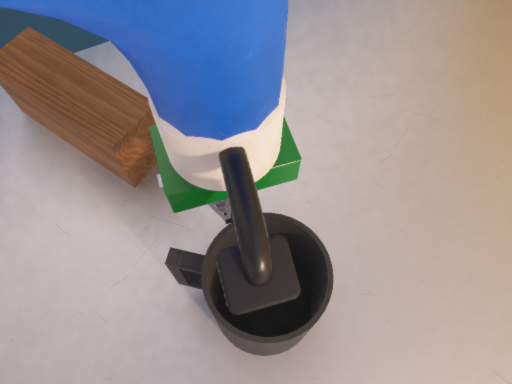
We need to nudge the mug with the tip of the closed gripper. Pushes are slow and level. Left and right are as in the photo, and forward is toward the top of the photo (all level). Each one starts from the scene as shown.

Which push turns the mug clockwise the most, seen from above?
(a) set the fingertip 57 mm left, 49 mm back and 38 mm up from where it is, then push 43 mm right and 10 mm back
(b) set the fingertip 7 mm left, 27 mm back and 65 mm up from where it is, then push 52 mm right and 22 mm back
(b)
